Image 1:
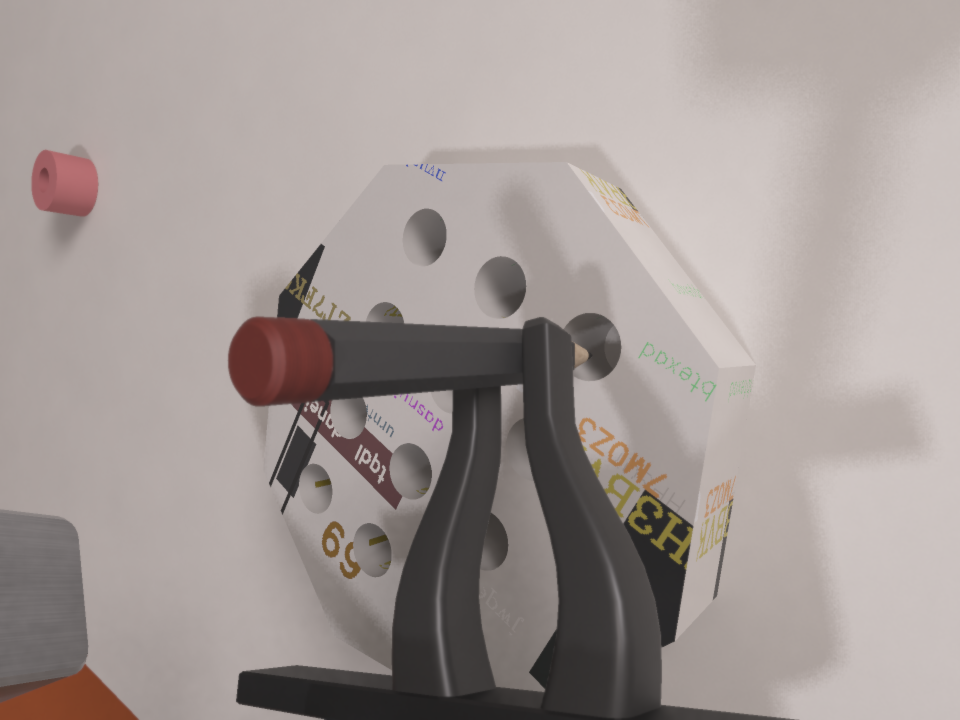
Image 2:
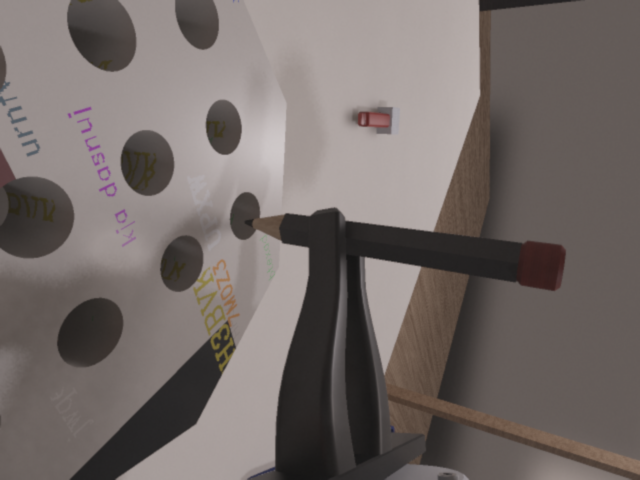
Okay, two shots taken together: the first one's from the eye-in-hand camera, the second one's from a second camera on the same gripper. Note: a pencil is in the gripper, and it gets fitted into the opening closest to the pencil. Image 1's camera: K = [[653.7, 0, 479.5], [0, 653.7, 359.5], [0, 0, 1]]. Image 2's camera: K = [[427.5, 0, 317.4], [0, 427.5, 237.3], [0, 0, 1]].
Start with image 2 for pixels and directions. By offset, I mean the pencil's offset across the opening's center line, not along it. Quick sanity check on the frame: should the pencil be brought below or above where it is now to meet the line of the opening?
Above
